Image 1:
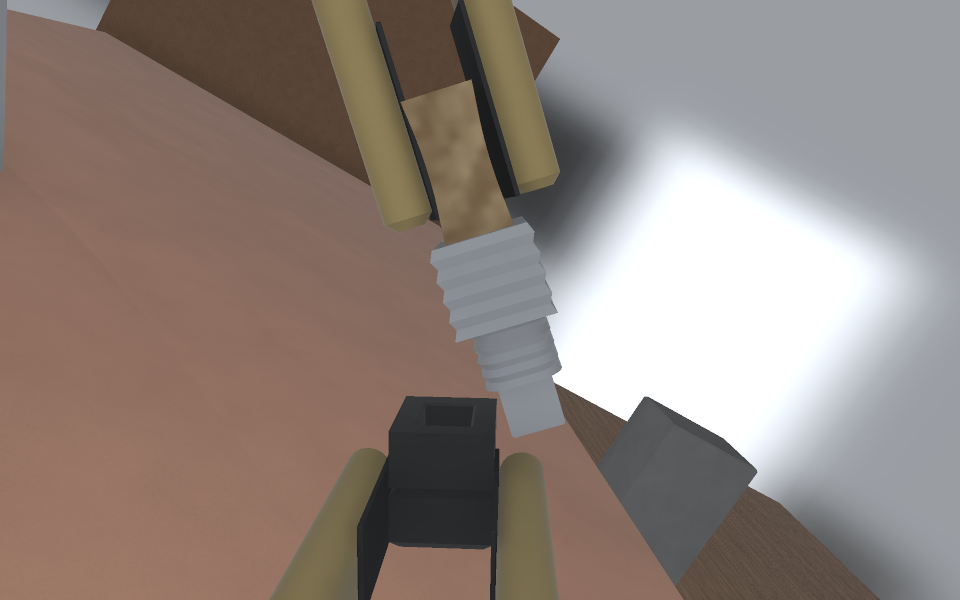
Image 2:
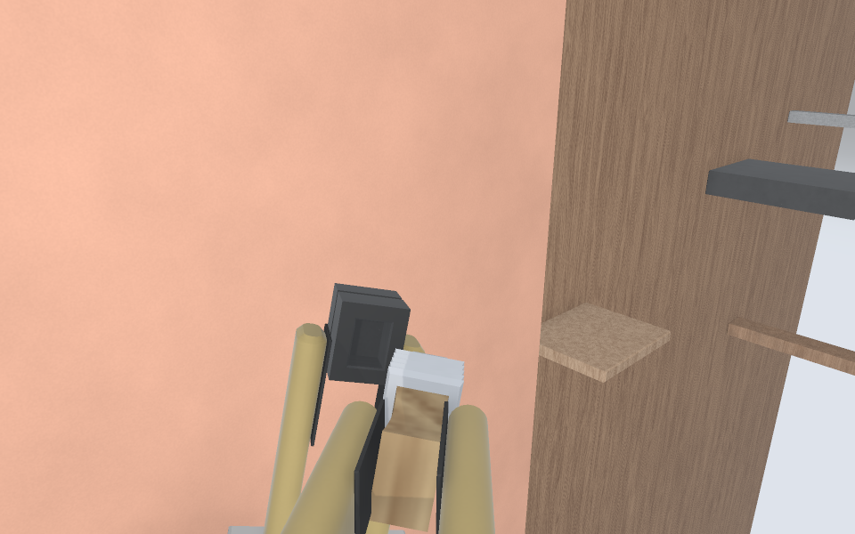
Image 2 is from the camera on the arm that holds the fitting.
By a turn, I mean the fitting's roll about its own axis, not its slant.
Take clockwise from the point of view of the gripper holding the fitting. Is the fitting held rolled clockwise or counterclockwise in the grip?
clockwise

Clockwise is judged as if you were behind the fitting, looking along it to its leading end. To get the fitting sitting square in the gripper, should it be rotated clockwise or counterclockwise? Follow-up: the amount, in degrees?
10° counterclockwise
